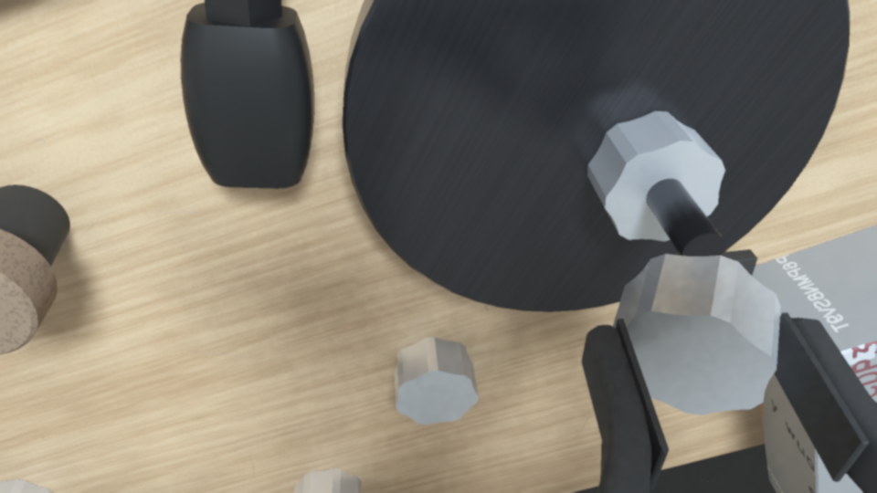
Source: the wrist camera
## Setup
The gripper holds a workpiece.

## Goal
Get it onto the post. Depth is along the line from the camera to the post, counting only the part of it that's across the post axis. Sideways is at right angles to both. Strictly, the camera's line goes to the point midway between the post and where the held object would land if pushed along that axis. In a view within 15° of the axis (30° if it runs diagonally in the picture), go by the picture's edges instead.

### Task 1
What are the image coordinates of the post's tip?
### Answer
x=703, y=250

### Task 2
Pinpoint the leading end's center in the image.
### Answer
x=698, y=305

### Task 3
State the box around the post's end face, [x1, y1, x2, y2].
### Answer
[682, 233, 725, 267]

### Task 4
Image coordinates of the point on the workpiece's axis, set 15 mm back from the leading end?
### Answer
x=687, y=365

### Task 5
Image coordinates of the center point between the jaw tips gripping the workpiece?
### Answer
x=694, y=335

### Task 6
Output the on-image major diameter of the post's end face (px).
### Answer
46 px

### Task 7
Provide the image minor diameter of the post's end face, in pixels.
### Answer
30 px

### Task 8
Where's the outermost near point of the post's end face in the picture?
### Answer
x=695, y=237

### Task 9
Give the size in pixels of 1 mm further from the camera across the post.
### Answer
3.4

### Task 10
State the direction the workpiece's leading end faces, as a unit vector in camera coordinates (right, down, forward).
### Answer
[0.40, -0.64, 0.65]

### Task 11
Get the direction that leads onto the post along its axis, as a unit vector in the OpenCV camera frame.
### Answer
[-0.09, -0.61, 0.79]

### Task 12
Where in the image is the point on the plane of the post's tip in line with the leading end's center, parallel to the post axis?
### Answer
x=674, y=266
